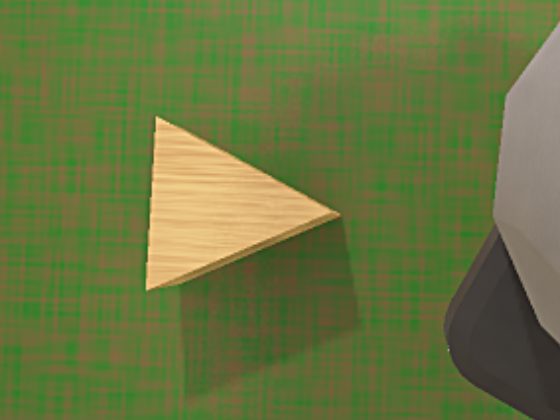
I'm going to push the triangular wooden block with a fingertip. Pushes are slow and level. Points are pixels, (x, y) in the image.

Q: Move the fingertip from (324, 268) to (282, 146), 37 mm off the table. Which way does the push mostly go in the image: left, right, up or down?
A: up

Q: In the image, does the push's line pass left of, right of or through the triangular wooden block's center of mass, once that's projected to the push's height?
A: Right of it

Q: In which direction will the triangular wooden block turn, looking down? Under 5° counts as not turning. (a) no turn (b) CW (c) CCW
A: c
